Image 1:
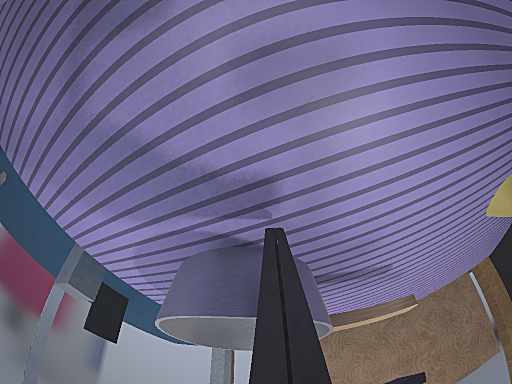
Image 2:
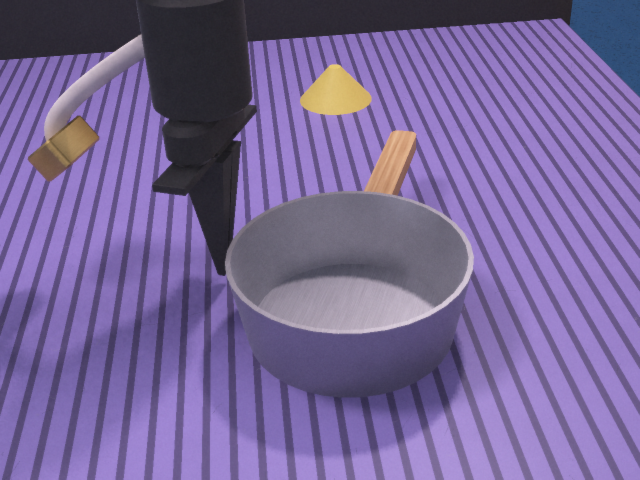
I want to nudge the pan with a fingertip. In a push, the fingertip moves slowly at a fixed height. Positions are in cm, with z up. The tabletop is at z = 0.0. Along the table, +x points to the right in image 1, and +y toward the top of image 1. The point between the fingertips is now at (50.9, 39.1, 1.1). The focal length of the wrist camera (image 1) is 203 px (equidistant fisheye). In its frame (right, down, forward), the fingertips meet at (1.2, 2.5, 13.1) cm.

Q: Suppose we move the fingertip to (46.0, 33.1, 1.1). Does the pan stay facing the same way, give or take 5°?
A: No.
